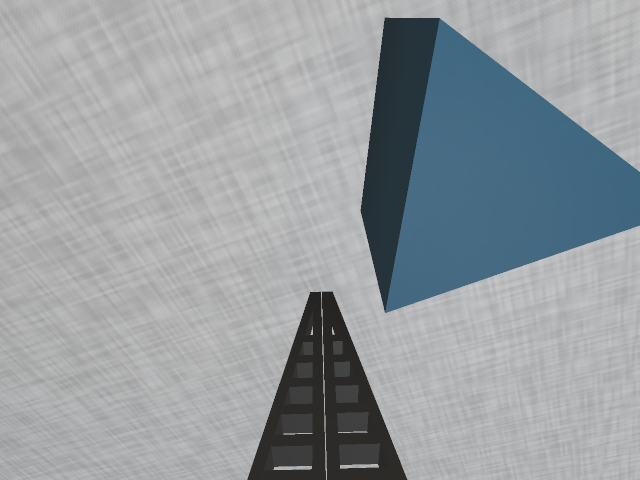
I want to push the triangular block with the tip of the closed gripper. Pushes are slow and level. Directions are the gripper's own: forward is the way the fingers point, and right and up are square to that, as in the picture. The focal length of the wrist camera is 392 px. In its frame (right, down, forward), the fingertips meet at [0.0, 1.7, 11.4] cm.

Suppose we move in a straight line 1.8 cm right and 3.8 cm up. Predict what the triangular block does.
It slides, and turns clockwise by about 25° (seen from above).

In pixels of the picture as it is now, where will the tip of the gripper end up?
[393, 173]

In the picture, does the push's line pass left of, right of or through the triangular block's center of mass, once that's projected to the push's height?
Left of it
